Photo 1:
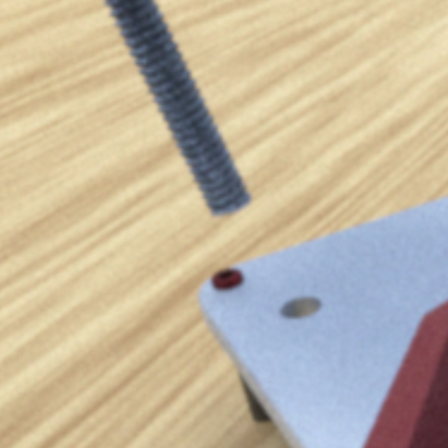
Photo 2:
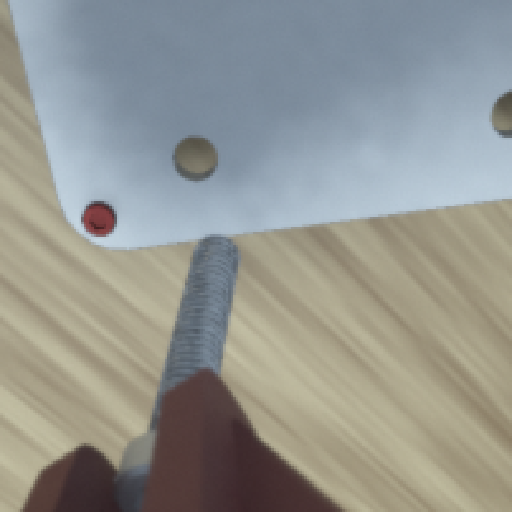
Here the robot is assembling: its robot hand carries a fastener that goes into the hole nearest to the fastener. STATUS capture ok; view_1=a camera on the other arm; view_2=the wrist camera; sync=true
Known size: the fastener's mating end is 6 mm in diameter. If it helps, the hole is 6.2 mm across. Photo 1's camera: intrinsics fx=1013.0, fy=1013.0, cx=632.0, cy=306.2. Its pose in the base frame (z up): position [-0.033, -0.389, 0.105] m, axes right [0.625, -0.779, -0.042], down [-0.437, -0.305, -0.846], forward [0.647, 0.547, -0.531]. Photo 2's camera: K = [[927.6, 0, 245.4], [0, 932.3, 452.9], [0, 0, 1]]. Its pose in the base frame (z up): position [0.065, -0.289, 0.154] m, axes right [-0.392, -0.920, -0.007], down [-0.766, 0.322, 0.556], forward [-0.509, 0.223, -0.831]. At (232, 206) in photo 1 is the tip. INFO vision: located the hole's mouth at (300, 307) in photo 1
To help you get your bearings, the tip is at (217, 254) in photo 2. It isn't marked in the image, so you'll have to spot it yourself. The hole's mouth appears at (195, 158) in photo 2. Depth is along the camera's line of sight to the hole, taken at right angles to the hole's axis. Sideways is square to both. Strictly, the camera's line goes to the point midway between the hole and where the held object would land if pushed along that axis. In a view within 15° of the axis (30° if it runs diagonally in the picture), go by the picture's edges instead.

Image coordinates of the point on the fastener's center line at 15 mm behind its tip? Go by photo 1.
(181, 104)

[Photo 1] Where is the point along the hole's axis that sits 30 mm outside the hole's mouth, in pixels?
(252, 119)

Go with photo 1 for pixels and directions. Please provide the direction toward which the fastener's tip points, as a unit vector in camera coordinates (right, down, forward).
[0.23, 0.82, 0.52]

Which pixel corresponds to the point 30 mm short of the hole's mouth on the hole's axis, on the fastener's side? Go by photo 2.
(181, 239)

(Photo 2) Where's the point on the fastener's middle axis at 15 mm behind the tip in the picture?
(201, 326)

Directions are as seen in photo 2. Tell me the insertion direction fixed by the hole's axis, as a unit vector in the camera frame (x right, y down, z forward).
[0.01, -0.56, 0.83]

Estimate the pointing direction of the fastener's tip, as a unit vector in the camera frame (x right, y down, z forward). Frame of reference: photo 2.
[0.09, -0.68, 0.72]

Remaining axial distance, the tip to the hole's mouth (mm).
19.9 mm

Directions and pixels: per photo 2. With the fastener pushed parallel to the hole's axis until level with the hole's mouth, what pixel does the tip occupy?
(221, 200)

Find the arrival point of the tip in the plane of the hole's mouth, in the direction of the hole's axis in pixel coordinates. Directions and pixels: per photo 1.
(266, 329)

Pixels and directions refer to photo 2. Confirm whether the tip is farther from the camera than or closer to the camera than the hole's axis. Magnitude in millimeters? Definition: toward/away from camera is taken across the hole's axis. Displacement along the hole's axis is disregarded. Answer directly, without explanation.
5.2 mm farther

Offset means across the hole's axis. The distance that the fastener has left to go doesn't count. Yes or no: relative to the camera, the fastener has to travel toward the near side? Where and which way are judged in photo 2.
Yes

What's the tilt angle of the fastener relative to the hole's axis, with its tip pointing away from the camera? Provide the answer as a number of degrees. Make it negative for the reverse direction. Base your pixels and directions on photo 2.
-10

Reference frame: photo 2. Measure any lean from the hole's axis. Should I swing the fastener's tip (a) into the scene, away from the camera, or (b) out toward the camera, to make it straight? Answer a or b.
a

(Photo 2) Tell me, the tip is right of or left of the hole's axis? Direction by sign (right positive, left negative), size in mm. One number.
+4.3

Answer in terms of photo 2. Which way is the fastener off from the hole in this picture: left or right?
right

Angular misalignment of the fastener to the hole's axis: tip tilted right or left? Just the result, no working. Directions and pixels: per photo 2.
right
